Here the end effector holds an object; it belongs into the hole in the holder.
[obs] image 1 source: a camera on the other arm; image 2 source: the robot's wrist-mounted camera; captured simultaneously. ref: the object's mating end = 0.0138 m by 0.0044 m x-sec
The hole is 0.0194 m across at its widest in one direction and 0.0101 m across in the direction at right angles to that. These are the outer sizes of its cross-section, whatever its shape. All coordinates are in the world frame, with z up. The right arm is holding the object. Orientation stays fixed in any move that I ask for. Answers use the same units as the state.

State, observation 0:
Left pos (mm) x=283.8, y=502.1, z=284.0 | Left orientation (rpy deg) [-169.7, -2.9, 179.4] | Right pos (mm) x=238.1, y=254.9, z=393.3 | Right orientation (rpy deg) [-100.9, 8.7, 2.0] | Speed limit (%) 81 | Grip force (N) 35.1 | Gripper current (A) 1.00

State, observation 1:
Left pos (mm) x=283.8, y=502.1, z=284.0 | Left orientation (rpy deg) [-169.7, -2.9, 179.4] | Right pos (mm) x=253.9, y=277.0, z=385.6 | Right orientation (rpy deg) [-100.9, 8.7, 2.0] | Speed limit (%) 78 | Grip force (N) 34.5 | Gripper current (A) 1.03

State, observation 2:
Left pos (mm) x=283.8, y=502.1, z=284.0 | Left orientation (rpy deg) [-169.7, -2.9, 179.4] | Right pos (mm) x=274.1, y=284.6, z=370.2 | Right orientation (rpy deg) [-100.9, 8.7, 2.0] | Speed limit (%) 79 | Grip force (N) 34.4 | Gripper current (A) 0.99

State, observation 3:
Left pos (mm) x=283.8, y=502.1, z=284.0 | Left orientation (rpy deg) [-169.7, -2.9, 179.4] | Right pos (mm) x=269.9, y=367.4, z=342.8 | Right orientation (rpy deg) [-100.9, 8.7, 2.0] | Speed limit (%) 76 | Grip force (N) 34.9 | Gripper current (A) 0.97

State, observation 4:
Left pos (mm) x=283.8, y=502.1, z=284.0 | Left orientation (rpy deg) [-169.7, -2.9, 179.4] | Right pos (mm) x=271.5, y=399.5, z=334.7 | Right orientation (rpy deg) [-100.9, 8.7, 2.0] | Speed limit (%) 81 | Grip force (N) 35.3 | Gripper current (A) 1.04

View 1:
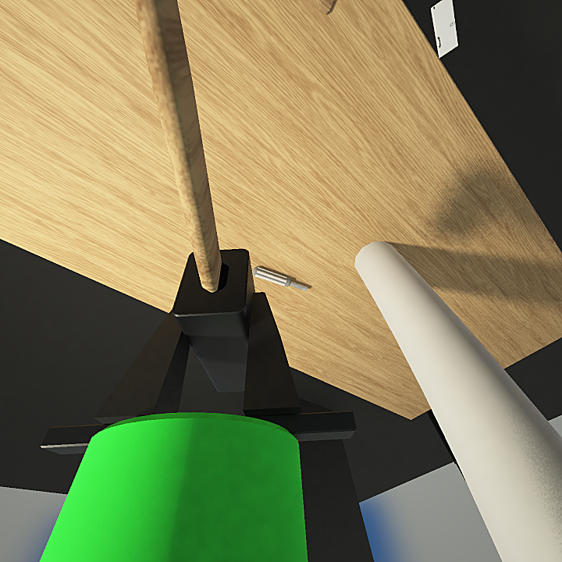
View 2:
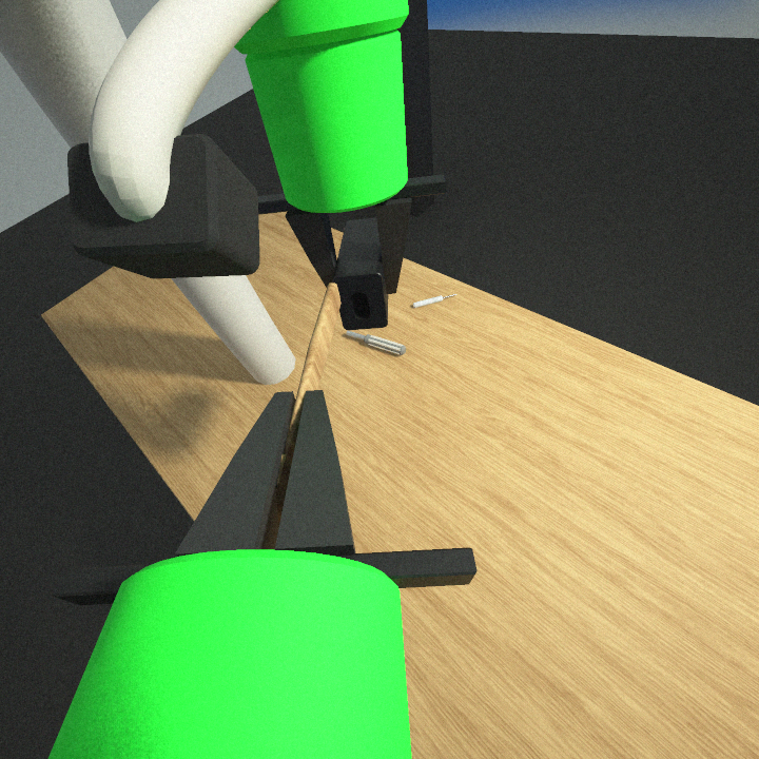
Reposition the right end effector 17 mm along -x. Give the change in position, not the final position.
x=-17.0, y=0.0, z=0.0
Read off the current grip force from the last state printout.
35.3 N
